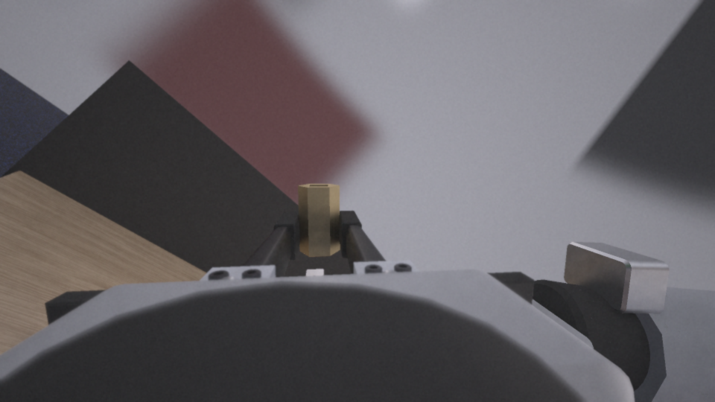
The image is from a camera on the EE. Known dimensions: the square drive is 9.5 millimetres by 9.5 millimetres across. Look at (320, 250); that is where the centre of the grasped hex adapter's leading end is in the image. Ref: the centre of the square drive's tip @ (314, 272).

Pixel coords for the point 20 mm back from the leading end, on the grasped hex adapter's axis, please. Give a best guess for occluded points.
(319, 215)
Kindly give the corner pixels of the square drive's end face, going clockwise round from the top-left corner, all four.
(306, 269), (323, 269), (323, 275), (305, 276)
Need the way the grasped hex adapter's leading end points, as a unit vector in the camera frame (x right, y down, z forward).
[0.00, 0.99, 0.15]
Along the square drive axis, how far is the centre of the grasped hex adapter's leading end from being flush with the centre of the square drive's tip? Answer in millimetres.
12 mm
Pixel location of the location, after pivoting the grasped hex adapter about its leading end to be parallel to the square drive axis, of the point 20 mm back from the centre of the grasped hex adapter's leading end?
(319, 215)
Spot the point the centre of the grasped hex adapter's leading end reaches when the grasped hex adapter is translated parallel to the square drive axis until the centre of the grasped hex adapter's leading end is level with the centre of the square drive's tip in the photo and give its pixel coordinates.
(320, 272)
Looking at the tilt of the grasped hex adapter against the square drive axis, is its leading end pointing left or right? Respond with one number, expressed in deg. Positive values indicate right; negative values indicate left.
0
